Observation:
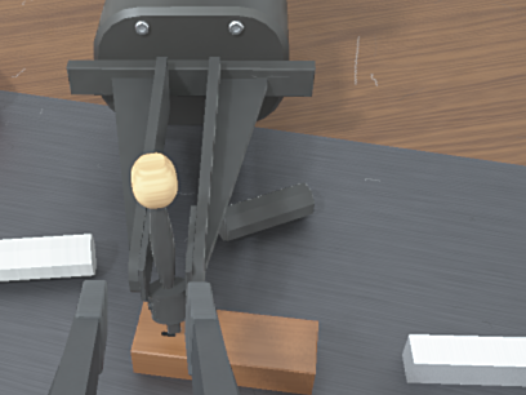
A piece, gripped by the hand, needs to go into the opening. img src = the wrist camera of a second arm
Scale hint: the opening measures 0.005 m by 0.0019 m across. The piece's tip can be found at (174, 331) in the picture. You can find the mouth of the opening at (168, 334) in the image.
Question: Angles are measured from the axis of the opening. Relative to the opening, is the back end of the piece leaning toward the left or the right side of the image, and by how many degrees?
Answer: Toward the left side, 2 degrees

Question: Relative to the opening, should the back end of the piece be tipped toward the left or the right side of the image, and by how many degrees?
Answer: Toward the right side, 2 degrees

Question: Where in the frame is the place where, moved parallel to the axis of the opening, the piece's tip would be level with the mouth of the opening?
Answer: (174, 337)

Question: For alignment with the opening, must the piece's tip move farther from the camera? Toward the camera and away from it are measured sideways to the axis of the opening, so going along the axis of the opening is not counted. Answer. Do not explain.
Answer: Yes

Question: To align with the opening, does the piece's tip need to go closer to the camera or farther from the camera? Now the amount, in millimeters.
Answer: 1.4 mm farther

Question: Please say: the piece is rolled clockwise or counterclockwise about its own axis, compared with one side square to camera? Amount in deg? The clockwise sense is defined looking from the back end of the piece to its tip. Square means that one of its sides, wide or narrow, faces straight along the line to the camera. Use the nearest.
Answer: Hard to tell from this view: somewhere between 12° clockwise and 17° counterclockwise. I'd look again from closer, or from another side.

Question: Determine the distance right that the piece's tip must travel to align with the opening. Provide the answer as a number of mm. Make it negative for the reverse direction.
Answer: -2.0

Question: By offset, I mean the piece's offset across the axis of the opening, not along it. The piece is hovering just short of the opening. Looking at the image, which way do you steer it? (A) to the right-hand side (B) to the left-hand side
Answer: B

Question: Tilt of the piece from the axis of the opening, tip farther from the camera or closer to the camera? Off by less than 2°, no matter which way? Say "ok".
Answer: ok

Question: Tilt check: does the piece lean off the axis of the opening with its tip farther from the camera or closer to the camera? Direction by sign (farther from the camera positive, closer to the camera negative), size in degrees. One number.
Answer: 0

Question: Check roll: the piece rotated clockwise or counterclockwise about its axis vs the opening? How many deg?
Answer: Can't tell exactly from this view: probably between 7° clockwise and 21° counterclockwise. A closer look or another angle would help.

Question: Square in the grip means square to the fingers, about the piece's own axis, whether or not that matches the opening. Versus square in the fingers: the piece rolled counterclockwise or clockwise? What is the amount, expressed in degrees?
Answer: Hard to tell from this view: probably between 8° counterclockwise and 36° counterclockwise. A closer look or another angle would help.

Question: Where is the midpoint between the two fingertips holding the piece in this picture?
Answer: (165, 287)

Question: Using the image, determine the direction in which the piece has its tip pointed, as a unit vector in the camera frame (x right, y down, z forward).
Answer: [0.09, 0.65, 0.76]

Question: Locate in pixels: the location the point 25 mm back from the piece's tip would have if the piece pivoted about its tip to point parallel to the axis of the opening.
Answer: (170, 281)

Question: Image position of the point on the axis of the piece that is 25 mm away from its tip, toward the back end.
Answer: (167, 280)
